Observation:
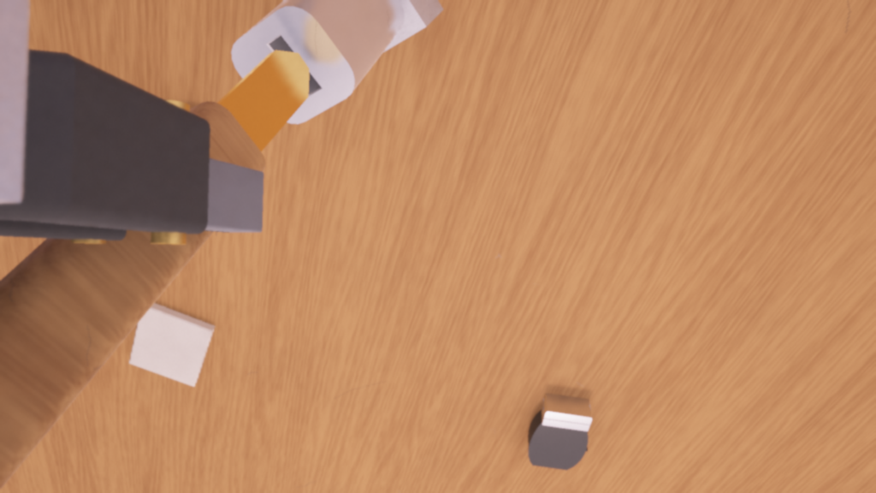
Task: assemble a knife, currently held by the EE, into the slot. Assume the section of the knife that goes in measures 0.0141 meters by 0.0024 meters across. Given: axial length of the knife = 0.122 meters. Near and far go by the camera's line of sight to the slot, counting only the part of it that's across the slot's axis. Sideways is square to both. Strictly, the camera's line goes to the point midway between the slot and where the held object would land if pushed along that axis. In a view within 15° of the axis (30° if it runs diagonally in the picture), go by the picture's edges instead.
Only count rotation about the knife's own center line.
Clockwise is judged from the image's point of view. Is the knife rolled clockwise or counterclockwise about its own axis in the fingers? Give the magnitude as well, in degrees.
16.1° counterclockwise
